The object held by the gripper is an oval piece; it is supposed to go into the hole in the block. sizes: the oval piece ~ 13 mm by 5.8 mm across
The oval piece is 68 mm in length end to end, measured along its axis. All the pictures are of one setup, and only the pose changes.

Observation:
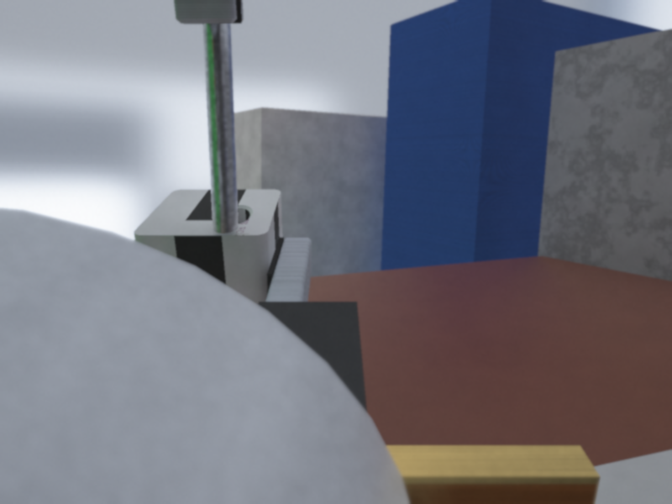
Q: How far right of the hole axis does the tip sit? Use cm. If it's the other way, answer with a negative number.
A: -0.2
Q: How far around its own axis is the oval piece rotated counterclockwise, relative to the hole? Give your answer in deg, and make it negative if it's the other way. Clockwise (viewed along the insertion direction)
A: 5.9
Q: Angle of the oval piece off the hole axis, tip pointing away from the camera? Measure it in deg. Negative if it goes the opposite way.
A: -8.2
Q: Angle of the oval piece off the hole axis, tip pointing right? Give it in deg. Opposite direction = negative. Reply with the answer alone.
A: -2.2
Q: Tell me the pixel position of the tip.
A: x=225, y=227
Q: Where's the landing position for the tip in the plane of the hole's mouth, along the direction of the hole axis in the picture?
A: x=226, y=236

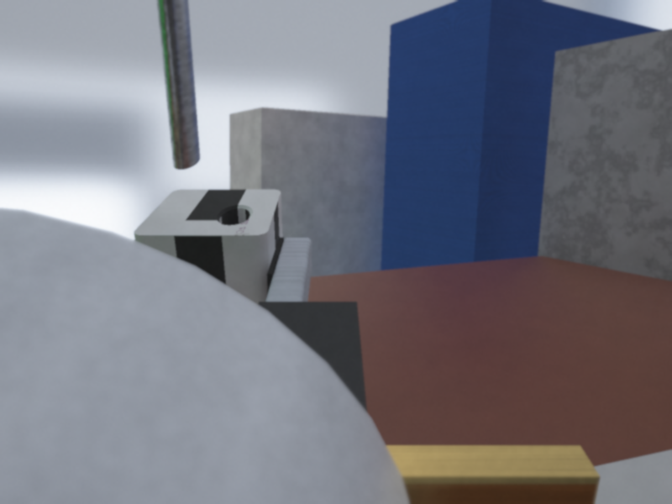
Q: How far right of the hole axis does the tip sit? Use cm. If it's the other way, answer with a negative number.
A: -1.0
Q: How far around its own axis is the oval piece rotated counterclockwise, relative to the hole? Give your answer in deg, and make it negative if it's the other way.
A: 0.7
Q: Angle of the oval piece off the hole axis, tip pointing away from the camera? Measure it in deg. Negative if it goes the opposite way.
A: 5.4
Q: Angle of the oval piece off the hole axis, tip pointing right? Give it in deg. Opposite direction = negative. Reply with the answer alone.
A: -1.4
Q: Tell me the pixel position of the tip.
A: x=186, y=160
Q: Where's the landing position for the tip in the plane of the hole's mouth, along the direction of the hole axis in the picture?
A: x=193, y=223

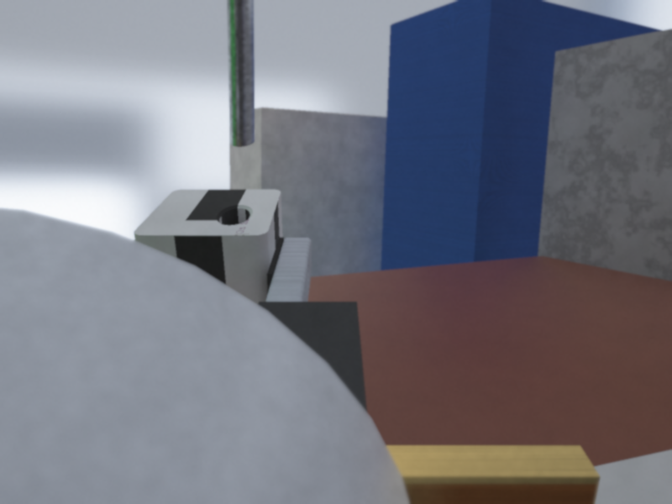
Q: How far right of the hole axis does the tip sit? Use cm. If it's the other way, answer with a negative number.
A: 0.3
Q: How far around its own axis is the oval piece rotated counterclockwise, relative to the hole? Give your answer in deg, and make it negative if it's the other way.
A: 0.0
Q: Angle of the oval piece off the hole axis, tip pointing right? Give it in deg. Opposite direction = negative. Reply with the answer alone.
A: -3.0
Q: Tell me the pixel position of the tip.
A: x=242, y=141
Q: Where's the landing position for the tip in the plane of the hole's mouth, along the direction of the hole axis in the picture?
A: x=247, y=214

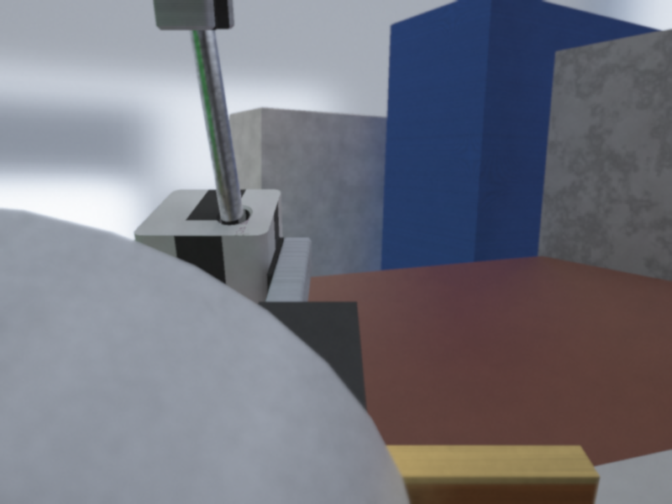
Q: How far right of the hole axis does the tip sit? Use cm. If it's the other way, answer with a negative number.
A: -0.1
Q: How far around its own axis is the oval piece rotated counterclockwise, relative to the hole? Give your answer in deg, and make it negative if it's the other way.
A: 7.1
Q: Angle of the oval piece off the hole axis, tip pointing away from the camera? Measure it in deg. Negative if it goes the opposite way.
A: -6.0
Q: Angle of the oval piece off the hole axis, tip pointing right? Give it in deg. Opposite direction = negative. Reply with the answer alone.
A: 4.5
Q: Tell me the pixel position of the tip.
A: x=232, y=215
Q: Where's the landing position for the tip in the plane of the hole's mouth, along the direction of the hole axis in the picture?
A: x=232, y=218

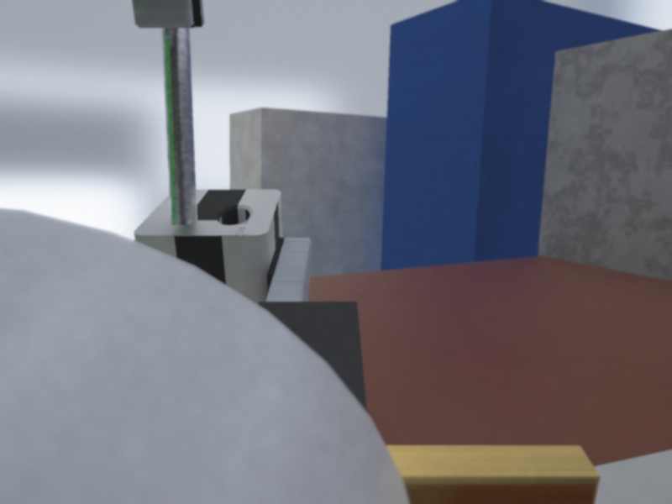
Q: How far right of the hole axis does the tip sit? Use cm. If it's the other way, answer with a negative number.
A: -1.2
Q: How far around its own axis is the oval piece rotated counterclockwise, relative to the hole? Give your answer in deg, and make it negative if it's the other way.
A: 4.2
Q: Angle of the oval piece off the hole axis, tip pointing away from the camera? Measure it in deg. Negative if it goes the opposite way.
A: -14.8
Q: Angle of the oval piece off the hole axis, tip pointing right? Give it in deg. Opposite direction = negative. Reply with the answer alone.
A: -3.4
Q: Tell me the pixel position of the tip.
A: x=184, y=222
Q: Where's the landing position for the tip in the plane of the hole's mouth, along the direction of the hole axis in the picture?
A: x=185, y=232

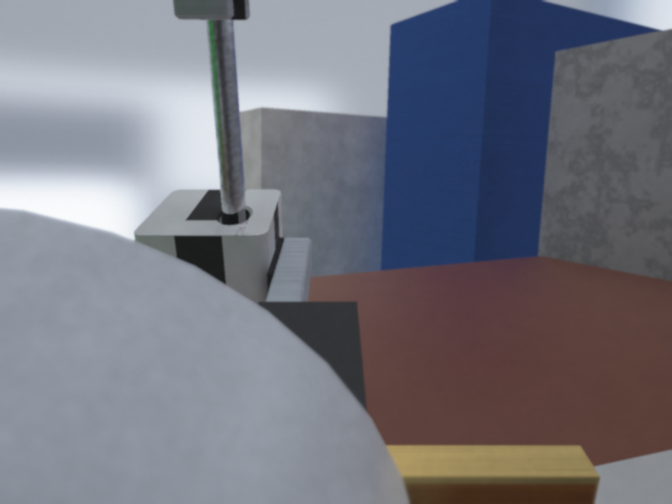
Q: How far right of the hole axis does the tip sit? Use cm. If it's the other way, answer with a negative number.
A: 0.0
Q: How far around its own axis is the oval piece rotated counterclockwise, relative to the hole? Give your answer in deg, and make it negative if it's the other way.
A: 0.0
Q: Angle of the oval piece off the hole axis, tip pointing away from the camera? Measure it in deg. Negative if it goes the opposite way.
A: 0.0
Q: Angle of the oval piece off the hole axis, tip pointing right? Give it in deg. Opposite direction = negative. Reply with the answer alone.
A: 0.0
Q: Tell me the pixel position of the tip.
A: x=234, y=205
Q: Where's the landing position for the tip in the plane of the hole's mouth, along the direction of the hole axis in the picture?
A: x=234, y=214
